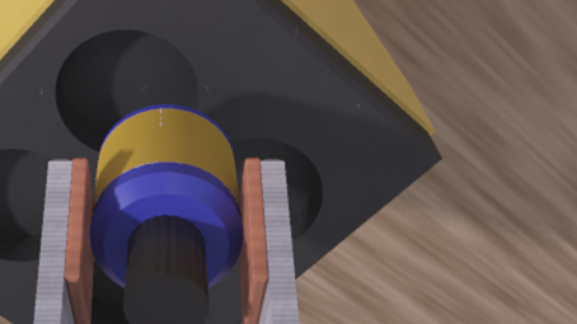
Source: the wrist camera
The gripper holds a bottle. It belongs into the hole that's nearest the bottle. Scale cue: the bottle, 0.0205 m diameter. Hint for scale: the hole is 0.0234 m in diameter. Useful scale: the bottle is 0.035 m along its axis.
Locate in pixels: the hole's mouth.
(127, 96)

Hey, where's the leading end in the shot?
(166, 157)

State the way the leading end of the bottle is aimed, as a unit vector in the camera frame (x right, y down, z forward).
[0.00, -0.44, 0.90]

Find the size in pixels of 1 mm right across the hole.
6.2

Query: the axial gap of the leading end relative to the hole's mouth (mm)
10.5

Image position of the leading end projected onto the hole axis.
(124, 127)

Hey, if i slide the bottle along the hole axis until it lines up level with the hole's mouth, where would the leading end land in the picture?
(166, 124)

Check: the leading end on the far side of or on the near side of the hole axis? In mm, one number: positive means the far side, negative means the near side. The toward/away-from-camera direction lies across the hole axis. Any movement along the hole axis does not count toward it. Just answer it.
+4.9

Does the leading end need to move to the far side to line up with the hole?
No

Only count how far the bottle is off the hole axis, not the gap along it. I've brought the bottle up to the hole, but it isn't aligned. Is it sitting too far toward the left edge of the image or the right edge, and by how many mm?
The right edge, 6.6 mm

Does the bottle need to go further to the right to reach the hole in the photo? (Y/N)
N

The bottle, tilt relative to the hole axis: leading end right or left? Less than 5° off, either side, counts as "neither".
neither
